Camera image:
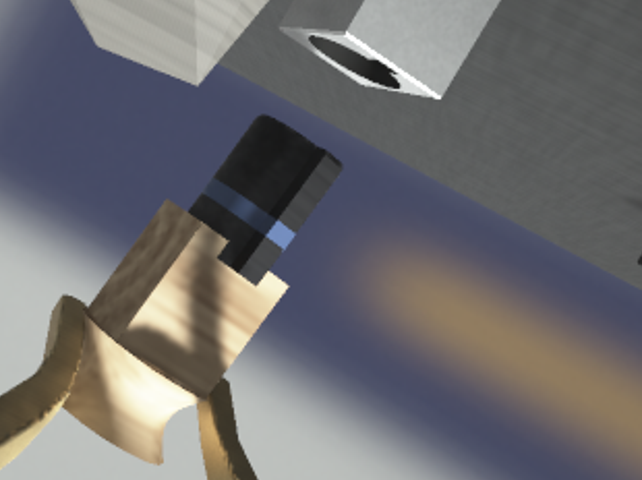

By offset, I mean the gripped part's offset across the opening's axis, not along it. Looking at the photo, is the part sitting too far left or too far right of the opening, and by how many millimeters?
Too far left, 0.9 mm
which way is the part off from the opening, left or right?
left
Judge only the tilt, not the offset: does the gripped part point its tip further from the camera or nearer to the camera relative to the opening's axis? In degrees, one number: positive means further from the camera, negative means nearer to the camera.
3
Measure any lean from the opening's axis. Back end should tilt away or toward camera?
away
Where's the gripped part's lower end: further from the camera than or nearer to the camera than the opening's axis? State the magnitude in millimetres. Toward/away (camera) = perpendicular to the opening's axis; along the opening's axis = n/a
Further, 1.5 mm
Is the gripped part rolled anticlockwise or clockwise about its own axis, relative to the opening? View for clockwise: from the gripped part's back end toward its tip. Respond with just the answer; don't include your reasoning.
Clockwise
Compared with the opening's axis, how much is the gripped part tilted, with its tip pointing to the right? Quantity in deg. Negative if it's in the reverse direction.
6
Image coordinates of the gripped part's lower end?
[300, 142]
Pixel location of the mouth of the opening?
[354, 62]
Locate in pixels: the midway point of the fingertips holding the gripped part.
[142, 342]
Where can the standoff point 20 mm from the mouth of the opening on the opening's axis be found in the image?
[286, 177]
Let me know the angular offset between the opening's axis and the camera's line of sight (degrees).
80°
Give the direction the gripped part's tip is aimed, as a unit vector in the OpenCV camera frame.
[0.58, -0.81, -0.06]
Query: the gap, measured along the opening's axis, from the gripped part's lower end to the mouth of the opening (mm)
14.2 mm
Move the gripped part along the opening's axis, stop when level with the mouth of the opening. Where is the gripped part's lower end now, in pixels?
[348, 61]
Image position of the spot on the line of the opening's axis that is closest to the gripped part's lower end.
[305, 144]
